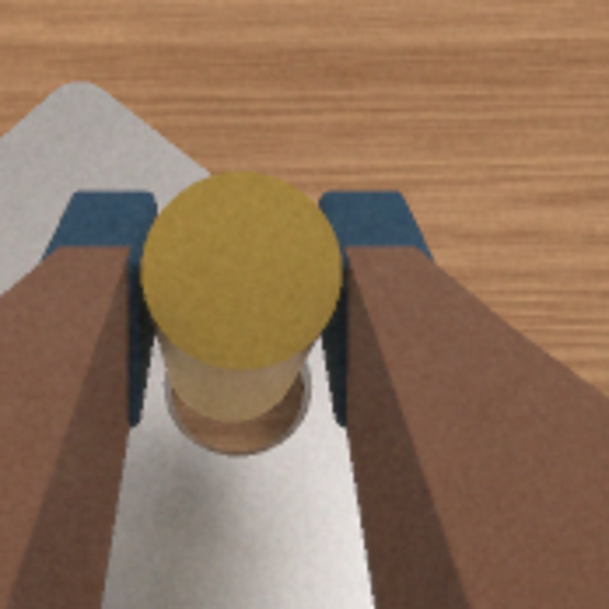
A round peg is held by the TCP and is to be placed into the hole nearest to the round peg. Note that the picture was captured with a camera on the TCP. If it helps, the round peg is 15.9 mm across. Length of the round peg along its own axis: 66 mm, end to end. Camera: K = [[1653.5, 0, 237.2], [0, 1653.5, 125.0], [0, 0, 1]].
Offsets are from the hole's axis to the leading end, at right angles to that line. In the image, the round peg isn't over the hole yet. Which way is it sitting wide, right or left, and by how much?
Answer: Left, 1 mm
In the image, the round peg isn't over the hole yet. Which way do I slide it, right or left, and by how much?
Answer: Right, 1 mm
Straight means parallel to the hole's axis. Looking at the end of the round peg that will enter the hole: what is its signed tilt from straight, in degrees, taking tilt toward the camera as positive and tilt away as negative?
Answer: -17°
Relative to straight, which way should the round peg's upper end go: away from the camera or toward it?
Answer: Its upper end should go away from the camera.
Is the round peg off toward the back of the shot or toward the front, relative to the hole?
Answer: Toward the front
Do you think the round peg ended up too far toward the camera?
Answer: Yes
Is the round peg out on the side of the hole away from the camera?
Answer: No
